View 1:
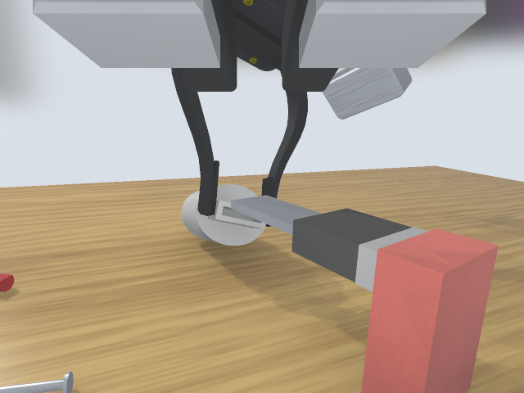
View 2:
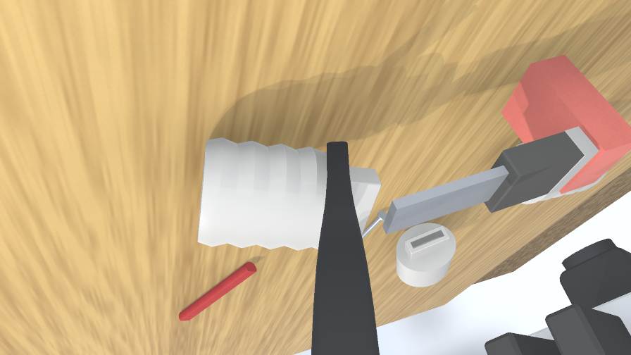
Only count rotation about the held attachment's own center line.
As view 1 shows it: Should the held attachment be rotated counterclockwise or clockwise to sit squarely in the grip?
counterclockwise

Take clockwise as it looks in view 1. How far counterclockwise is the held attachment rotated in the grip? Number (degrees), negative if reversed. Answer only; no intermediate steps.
-2
